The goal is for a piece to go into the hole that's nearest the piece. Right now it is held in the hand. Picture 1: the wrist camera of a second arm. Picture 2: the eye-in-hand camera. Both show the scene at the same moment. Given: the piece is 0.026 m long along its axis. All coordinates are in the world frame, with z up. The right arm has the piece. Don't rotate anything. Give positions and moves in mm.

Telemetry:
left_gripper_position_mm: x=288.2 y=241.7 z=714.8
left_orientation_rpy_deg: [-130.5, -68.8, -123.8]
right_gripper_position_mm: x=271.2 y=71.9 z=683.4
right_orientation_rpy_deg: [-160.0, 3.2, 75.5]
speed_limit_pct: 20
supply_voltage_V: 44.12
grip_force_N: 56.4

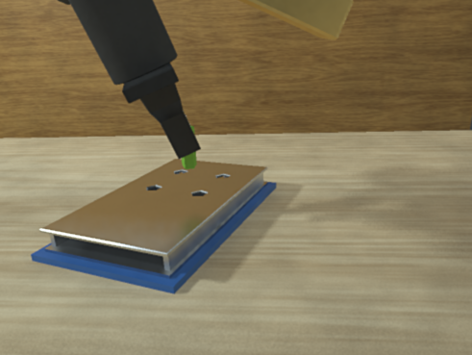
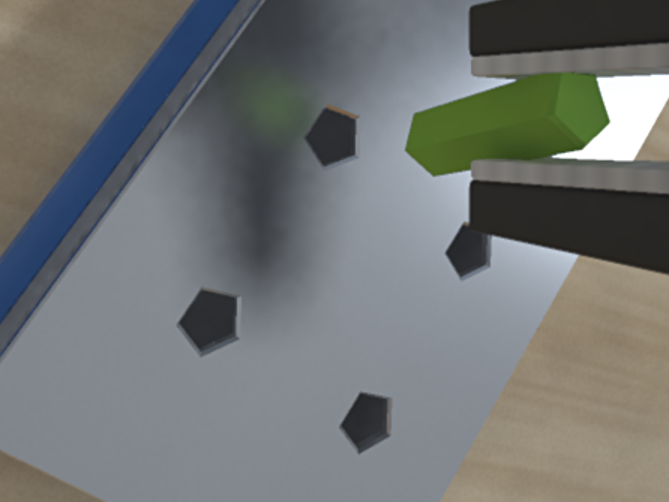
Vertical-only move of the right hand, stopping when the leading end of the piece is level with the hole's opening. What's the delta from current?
x=0.0 y=0.0 z=-18.8

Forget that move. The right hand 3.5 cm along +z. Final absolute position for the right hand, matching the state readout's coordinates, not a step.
x=271.2 y=71.9 z=718.4

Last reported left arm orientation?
[-130.5, -68.8, -123.8]
